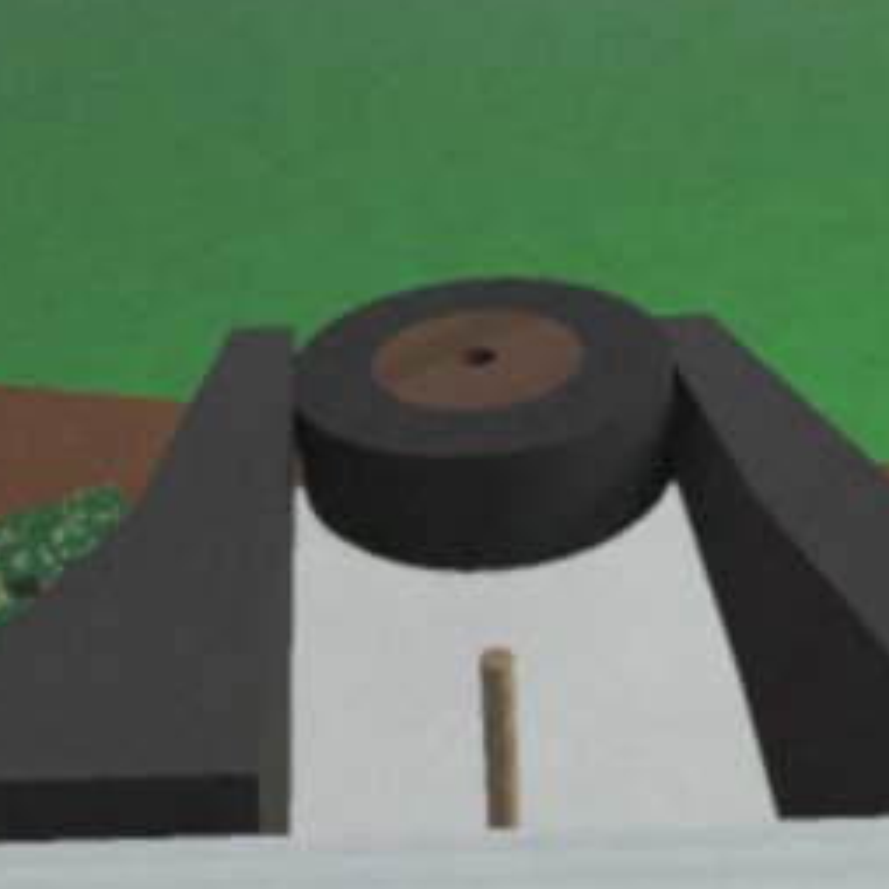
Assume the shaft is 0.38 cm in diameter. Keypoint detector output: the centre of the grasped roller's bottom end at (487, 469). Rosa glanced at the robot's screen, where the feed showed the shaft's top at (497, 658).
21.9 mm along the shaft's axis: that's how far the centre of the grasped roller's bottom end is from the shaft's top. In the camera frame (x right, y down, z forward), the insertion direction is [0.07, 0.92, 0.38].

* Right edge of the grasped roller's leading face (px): (674, 455)
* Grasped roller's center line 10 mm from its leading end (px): (479, 384)
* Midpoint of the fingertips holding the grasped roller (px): (469, 350)
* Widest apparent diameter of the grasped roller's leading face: 371 px
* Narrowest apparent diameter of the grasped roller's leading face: 195 px
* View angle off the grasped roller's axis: 59°
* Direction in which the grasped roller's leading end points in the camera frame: [0.12, 0.92, 0.38]
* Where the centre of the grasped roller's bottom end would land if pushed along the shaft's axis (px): (495, 644)

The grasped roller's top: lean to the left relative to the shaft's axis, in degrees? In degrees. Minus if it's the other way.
3

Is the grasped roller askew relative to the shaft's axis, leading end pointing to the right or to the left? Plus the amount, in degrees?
Right, 3°

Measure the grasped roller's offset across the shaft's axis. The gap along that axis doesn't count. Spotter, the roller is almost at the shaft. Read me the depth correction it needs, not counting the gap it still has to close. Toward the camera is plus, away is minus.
+2 mm

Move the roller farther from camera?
No
